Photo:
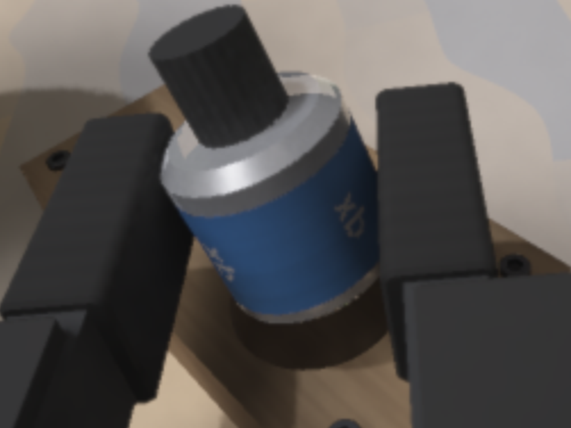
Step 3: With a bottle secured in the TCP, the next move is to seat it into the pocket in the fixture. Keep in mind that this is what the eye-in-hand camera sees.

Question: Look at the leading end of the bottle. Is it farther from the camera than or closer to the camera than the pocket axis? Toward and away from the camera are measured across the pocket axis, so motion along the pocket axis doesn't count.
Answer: closer

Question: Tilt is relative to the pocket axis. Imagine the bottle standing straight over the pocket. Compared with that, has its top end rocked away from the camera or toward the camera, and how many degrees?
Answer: Away from the camera, 10 degrees.

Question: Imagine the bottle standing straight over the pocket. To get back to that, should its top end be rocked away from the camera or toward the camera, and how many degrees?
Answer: Toward the camera, 10 degrees.
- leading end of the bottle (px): (321, 262)
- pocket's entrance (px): (317, 289)
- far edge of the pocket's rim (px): (302, 226)
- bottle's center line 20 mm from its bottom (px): (258, 145)
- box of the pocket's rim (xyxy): [229, 223, 405, 370]
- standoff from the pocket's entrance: 6.1 mm
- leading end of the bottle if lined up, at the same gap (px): (310, 261)
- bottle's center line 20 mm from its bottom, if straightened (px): (294, 150)
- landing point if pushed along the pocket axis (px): (328, 291)
